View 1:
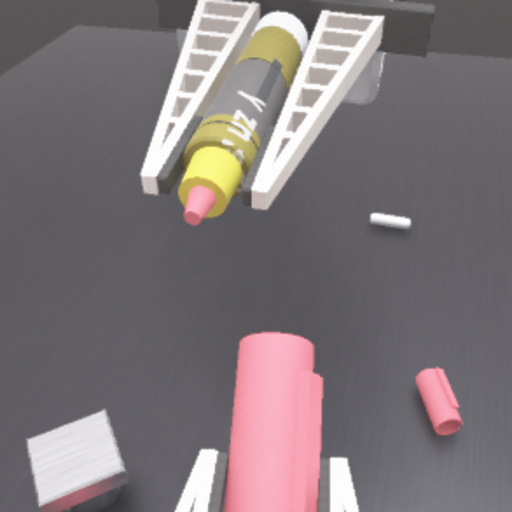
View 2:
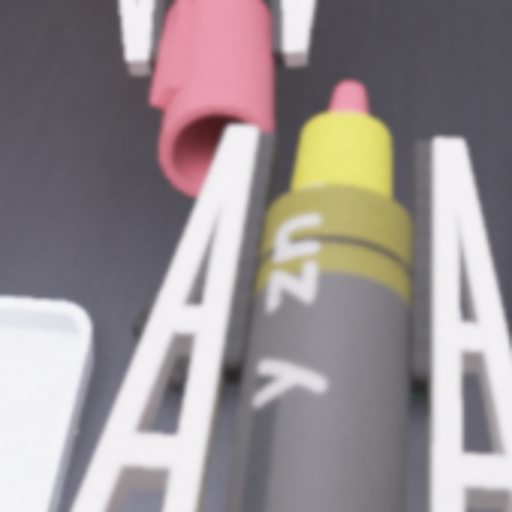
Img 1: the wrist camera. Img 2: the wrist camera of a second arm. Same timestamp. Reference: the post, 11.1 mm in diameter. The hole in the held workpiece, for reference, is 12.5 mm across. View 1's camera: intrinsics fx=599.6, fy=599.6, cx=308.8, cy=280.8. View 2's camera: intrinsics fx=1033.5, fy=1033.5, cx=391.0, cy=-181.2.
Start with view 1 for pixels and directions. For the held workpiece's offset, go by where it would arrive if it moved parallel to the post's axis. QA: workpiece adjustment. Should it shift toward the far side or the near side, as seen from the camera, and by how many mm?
Near side, 18.6 mm

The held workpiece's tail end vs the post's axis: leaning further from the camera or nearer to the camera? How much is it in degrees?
19 deg further

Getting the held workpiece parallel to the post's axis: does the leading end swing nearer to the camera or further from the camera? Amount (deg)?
19 deg further

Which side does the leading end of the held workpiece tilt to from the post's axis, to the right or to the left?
Left

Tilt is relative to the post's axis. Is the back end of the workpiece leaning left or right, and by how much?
Right, 13°

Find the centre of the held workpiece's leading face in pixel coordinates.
(276, 344)

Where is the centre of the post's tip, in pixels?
(192, 218)

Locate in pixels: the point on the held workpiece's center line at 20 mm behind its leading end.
(270, 441)

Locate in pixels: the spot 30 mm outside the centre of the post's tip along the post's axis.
(133, 335)

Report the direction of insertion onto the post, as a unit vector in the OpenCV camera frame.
[0.17, -0.69, 0.71]

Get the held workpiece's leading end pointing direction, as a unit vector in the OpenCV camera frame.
[0.04, -0.91, 0.41]

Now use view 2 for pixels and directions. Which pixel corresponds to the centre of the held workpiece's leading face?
(216, 152)

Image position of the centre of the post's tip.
(350, 91)

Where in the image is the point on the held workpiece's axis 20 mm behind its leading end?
(222, 77)

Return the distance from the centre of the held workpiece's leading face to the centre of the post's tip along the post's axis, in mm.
7.5

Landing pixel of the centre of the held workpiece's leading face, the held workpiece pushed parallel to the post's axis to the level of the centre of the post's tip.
(207, 201)

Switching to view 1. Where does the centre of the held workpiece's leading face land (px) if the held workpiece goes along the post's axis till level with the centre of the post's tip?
(284, 318)

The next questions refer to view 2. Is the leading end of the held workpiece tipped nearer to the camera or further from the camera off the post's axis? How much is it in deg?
22 deg nearer

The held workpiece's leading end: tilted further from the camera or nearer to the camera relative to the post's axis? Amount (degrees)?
22 deg nearer

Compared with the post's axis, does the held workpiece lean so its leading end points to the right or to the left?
Right

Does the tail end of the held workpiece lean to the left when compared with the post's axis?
Yes

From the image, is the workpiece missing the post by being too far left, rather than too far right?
Yes
